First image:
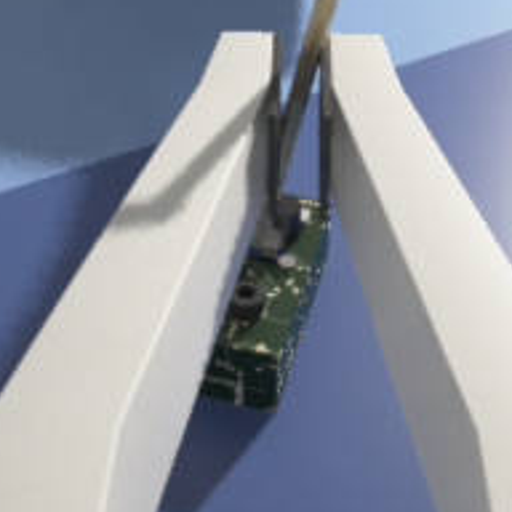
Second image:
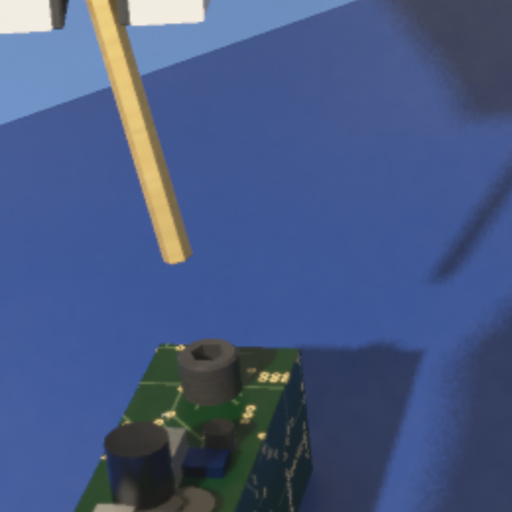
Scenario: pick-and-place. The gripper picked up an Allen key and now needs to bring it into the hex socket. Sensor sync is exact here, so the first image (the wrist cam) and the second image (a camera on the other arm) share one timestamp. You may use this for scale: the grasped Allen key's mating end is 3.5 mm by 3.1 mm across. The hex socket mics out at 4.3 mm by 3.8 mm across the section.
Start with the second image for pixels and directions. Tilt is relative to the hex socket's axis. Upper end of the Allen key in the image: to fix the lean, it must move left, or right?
right

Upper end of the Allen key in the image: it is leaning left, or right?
left

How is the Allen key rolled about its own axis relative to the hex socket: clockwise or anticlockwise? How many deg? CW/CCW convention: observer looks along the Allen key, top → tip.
Hard to tell from this view: somewhere between 8 deg anticlockwise and 39 deg anticlockwise. I'd look again from closer, or from another side.

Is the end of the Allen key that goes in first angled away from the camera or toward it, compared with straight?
toward

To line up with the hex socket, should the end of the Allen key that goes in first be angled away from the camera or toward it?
away
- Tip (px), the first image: (257, 242)
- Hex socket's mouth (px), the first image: (246, 292)
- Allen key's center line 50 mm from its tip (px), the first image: (314, 41)
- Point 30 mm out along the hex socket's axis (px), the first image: (248, 175)
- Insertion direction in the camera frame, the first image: [-0.08, 0.85, 0.51]
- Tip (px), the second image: (178, 259)
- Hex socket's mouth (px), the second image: (207, 352)
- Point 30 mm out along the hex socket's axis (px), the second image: (179, 128)
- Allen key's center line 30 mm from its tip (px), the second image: (107, 20)
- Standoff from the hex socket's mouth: 1.33 cm
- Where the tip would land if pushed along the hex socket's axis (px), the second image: (191, 355)
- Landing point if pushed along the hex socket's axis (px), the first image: (256, 291)

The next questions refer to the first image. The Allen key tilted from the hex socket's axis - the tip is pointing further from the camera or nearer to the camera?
Further

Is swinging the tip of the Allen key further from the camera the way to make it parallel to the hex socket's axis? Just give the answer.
No
